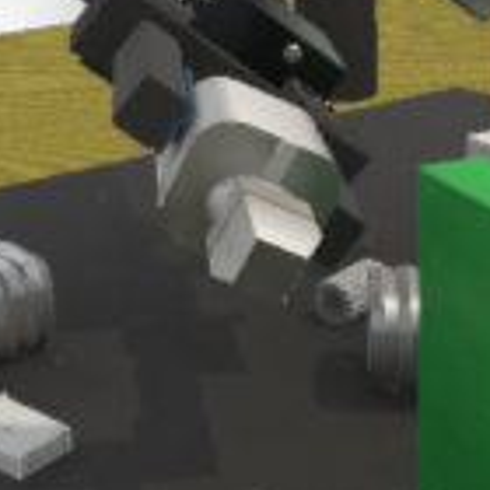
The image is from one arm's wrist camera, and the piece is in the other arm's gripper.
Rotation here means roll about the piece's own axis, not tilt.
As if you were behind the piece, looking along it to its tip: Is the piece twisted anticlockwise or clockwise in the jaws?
Clockwise
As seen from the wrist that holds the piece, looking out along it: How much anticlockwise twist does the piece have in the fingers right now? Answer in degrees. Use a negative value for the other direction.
-11
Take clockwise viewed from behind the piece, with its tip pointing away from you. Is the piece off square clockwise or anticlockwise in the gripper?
Clockwise
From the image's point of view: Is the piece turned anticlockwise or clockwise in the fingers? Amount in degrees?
11° anticlockwise
